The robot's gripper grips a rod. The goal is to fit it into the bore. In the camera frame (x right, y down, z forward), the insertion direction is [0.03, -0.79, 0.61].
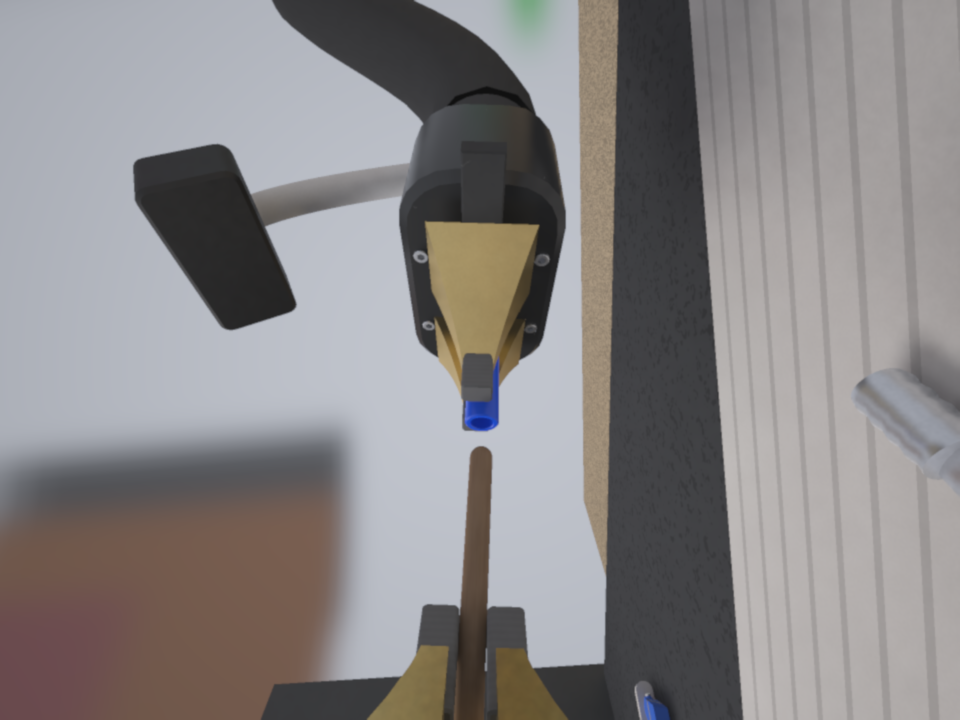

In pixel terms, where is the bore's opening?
(481, 423)
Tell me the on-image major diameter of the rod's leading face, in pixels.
10 px
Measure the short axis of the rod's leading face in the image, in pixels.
4 px
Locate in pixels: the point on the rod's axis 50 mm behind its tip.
(470, 673)
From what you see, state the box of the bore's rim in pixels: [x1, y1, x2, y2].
[470, 417, 493, 429]
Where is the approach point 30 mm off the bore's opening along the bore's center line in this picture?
(479, 531)
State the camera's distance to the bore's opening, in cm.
12.6 cm
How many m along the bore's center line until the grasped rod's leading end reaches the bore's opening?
0.0086 m
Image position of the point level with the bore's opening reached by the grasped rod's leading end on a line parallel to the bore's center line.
(482, 419)
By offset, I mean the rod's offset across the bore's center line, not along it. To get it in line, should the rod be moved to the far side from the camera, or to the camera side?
To the far side from the camera, 2.6 mm.
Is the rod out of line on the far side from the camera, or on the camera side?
On the camera side, 2.6 mm.
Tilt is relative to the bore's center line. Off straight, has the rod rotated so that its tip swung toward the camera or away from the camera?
Toward the camera
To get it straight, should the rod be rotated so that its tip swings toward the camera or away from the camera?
Away from the camera
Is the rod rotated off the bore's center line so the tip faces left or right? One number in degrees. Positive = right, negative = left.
1
